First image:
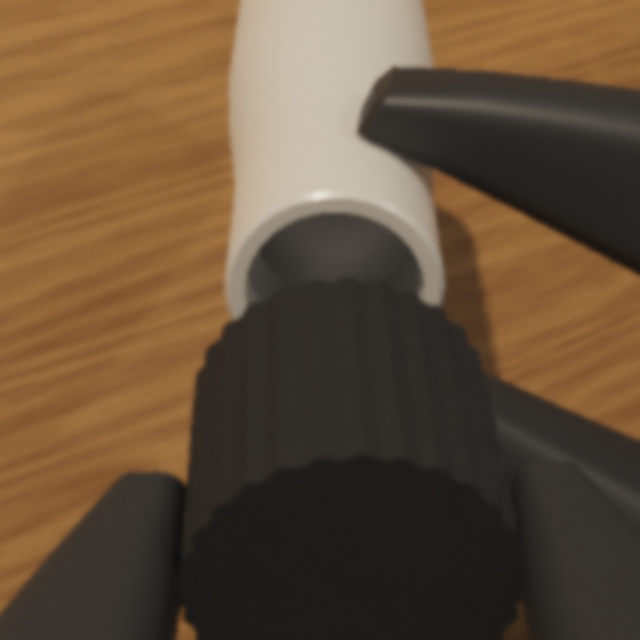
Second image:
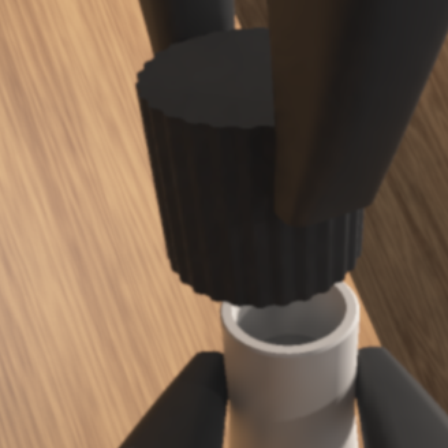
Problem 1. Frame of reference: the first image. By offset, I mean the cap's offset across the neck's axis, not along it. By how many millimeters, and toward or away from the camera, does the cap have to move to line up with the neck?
3.8 mm toward the camera.
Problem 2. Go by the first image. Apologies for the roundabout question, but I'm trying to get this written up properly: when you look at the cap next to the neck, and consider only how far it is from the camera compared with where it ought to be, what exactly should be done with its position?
Move it closer to the camera
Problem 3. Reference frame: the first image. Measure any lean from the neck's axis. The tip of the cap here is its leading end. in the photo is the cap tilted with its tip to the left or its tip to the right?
left
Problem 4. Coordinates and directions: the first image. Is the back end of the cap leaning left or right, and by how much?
Right, 2°
